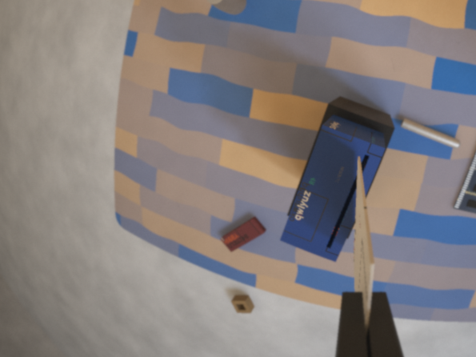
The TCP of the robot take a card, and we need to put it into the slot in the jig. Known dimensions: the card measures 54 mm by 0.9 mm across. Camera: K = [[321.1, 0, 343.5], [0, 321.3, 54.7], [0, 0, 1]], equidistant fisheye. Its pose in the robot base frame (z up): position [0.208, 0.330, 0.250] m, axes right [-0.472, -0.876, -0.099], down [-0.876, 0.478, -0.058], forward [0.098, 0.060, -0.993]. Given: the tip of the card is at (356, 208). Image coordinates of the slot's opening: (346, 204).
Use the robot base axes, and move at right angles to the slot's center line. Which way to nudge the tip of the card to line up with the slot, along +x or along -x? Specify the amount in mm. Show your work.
Move right ≈ -5.1 mm, along [-0.61, -0.79, 0.00]
Move to the far side ≈ -0.1 mm, along [-0.79, 0.61, 0.00]
x: -5.1 × -0.61 + -0.1 × -0.79 = 3.2 mm
=> +x, 3.2 mm
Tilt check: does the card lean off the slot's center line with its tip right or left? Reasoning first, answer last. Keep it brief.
Tip at (356, 208)
50 mm back along its center line: (360, 267)
If it were straight, that would be at (347, 264)
The difference has a component of 13.4 px right
At about 2.93 px/mm, that's 13.4 / 2.93 = 4.6 mm
Its tail end leans asin(4.6 / 50) = 5° that way, so its tip points left
=> left
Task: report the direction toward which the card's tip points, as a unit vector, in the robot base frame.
[0.06, 0.07, -1.00]
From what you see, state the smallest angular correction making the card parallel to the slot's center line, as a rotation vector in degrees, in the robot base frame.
[-4, 4, 0]
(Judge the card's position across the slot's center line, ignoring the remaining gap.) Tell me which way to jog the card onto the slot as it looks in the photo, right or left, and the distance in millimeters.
Left, 5.1 millimeters
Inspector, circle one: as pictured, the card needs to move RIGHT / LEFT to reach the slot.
Left
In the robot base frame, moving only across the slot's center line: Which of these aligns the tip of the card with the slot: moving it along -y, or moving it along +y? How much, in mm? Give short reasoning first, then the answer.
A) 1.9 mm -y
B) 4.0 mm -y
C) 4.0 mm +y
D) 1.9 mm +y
Move right ≈ -5.1 mm, along [-0.61, -0.79, 0.00]
Move to the far side ≈ -0.1 mm, along [-0.79, 0.61, 0.00]
y: -5.1 × -0.79 + -0.1 × 0.61 = 4.0 mm
=> C
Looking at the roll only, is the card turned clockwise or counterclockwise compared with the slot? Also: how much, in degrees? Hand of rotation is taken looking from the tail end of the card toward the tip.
counterclockwise, 18 degrees
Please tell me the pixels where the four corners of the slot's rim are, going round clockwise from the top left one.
(364, 155), (368, 156), (330, 248), (326, 246)
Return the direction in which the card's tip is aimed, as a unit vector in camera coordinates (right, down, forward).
[0.01, 0.03, 1.00]
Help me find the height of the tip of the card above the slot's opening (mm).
1.9 mm
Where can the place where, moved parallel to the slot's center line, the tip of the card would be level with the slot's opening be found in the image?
(356, 206)
